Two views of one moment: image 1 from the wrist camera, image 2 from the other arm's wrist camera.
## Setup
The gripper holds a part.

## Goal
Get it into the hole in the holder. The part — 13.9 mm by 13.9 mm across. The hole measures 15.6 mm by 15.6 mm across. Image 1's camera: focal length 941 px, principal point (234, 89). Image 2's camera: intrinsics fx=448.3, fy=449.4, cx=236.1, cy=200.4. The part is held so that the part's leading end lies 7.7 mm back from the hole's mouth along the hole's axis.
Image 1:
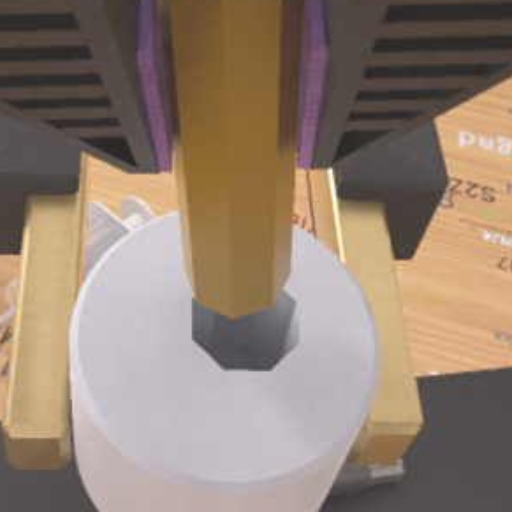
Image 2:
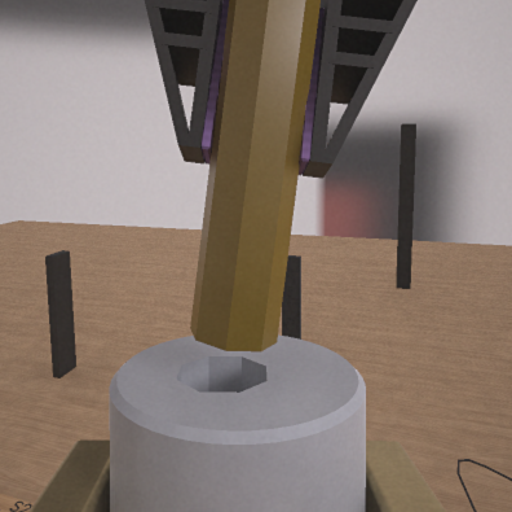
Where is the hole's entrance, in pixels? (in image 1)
(245, 319)
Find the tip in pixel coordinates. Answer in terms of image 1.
(237, 271)
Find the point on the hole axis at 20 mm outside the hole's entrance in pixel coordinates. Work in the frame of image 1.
(263, 244)
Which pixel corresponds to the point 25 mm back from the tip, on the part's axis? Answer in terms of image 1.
(234, 159)
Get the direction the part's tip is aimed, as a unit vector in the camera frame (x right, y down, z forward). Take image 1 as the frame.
[0.02, 0.68, 0.73]
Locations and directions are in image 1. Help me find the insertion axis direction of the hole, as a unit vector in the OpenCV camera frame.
[-0.11, 0.67, 0.74]
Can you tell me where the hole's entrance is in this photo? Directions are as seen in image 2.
(222, 372)
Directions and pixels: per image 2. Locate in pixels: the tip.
(232, 335)
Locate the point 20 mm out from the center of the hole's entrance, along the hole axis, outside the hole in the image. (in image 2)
(222, 259)
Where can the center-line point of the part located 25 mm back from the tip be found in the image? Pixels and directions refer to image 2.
(251, 188)
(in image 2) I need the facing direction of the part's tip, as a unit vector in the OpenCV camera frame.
[-0.12, 0.99, 0.04]
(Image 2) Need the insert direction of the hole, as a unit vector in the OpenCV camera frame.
[0.00, 1.00, 0.02]
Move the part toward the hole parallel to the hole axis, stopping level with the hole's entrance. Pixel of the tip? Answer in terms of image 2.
(232, 380)
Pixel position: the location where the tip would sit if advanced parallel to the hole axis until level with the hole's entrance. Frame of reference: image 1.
(231, 298)
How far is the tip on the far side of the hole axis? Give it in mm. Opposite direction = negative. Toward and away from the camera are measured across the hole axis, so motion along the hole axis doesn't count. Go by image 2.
-3.4
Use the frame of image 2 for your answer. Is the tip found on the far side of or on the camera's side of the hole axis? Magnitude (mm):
3.4 mm to the camera's side
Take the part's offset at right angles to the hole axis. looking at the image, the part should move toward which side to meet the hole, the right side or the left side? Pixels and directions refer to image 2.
the left side
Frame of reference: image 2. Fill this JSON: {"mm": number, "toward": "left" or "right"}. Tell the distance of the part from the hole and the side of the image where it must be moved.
{"mm": 1.8, "toward": "left"}
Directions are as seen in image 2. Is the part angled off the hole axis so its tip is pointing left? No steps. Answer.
Yes
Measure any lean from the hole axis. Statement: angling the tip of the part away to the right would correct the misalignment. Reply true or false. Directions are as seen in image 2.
true
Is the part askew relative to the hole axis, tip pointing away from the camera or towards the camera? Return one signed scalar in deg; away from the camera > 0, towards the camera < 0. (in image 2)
+1
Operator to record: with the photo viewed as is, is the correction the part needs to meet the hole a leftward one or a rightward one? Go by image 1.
Rightward
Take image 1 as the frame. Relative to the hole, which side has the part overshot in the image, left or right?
Left
